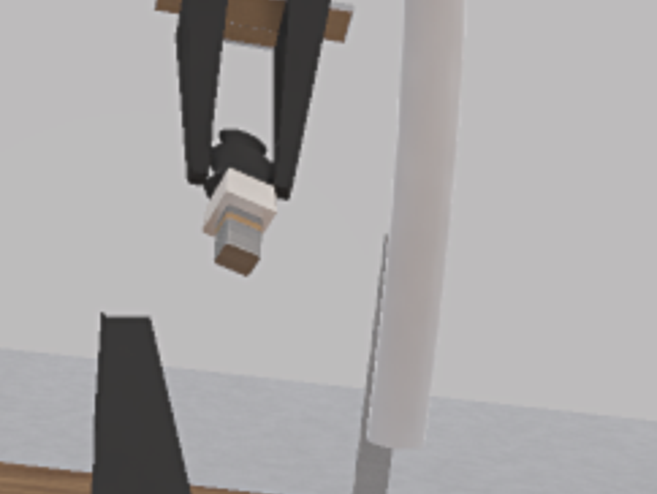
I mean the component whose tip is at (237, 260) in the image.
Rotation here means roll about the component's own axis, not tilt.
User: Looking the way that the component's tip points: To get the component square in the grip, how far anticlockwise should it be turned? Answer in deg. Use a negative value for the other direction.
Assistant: -16
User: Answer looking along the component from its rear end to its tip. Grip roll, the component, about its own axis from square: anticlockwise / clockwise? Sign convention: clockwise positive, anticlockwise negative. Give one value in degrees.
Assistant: -16
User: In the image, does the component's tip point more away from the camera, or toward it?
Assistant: toward
